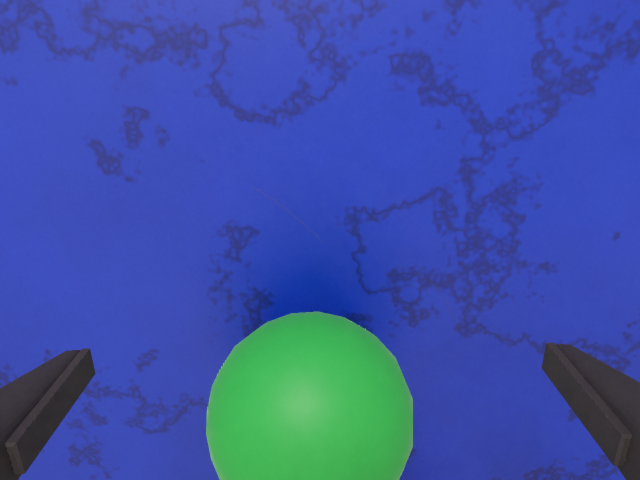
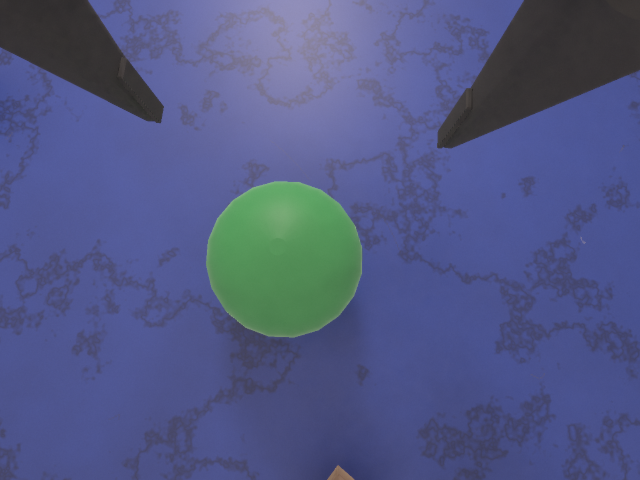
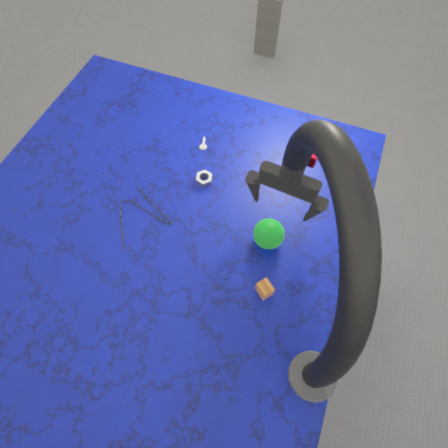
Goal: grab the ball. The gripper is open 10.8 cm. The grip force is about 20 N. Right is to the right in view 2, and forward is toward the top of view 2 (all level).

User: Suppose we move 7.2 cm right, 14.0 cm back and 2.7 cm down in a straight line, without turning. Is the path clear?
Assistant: No
